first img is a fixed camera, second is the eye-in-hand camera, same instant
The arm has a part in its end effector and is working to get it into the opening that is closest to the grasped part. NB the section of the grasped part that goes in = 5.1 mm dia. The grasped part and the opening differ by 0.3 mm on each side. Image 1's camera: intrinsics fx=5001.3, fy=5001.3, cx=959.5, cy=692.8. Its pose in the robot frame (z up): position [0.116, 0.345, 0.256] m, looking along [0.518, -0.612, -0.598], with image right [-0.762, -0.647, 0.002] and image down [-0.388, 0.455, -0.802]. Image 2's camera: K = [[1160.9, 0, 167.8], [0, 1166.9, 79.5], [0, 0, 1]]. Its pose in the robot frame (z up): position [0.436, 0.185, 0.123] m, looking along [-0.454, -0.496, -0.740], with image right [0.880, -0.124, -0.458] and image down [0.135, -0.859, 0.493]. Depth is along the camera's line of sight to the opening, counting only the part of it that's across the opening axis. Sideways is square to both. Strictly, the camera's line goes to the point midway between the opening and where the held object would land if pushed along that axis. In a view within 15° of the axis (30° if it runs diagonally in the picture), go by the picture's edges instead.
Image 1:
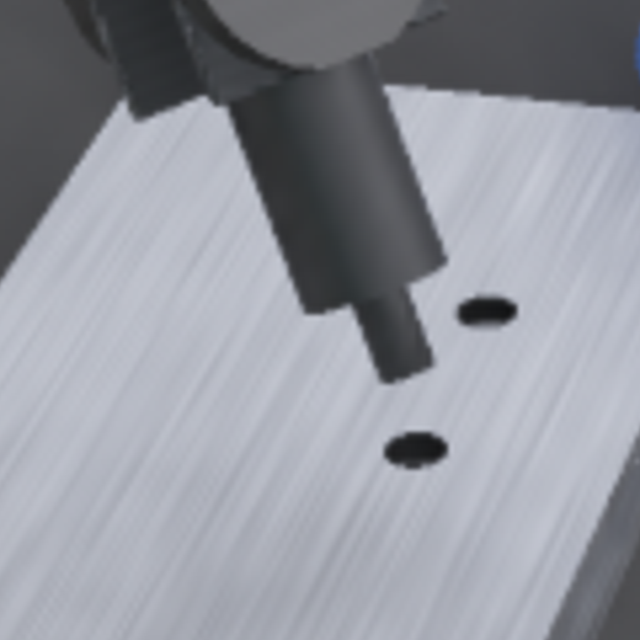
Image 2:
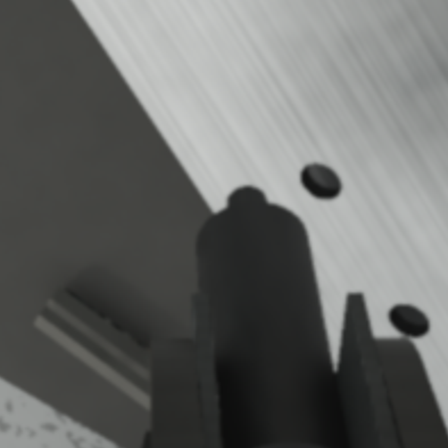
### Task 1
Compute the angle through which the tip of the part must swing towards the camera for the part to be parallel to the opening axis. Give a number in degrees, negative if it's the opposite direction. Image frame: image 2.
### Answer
12
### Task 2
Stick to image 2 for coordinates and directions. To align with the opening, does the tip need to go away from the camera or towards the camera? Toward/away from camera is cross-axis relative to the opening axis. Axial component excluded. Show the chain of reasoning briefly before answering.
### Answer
Image 2: tip at (246, 201), opening at (320, 181)
Image 1: tip at (408, 374), opening at (416, 450)
Let g be the gap along the axis, d the offset away from image 2's camera, and s the offset to the right in image 2
s ≈ -6.2 mm
In image 2 it looks 6.8 mm out along the axis: 0.66 g + 0.75 d + 0.02 s = 6.8
In image 1 it looks -0.2 mm across the axis (right is positive): 0.98 d - 0.2 s = -0.2
Solving: g = 12.2 mm, d = -1.5 mm
=> Away
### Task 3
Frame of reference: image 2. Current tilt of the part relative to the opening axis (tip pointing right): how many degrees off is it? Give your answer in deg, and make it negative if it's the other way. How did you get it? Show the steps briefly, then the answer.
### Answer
Tip at (246, 201)
30 mm back along its center line: (272, 395)
If it were straight, that would be at (125, 370)
The difference has a component of 134.8 px right
At about 10.14 px/mm, that's 134.8 / 10.14 = 13.3 mm
Its tail end leans asin(13.3 / 30) = 26° that way, so its tip points left
=> -26
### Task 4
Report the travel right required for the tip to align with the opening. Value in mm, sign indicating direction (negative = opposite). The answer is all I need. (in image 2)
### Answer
6.2
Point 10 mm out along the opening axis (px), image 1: (409, 353)
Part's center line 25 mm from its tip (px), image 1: (304, 97)
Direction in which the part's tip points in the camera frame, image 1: [0.32, 0.92, 0.24]
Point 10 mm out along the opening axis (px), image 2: (291, 227)
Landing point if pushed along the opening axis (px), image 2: (284, 147)
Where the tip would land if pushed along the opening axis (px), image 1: (417, 490)
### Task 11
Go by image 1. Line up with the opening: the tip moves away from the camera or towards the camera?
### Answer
Away
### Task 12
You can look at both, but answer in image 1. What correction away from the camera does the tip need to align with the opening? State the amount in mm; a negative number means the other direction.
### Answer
6.4
